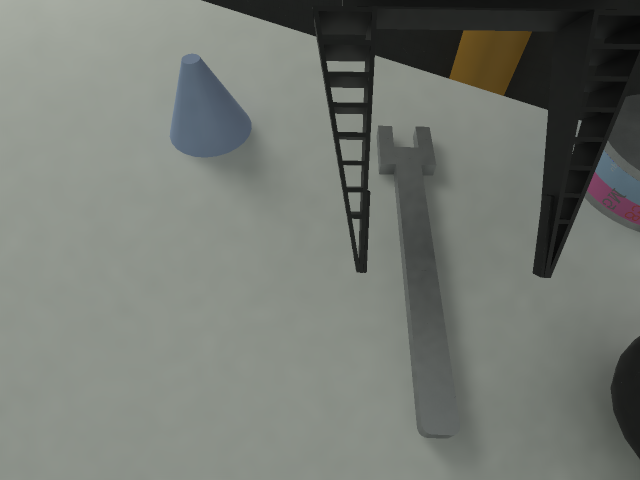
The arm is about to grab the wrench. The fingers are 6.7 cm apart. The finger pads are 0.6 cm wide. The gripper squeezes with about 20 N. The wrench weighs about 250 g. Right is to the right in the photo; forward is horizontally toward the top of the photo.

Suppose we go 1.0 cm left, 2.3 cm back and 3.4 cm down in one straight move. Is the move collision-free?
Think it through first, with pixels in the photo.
Path of the gripper's tip: (450, 273) to (416, 357)
Height above the table: 4.9 cm to 1.6 cm
Nothing is in the way.
Answer: Yes
